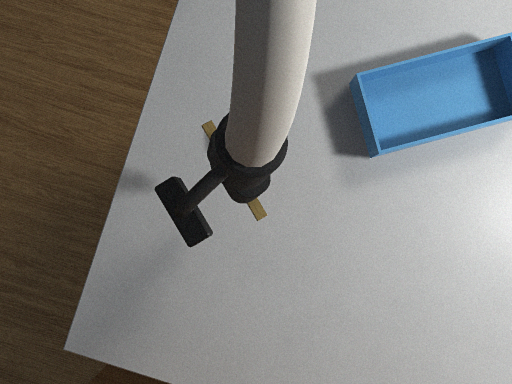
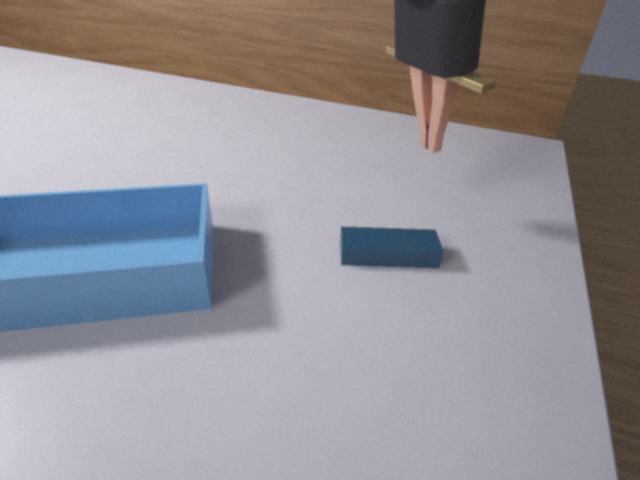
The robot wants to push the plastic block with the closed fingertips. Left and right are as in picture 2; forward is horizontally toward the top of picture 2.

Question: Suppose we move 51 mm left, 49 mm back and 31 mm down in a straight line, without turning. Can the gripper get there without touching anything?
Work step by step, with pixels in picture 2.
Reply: Path of the gripper's tip: (430, 147) to (376, 203)
Height above the table: 77 mm to 46 mm
Nothing is in the way.
Answer: Yes
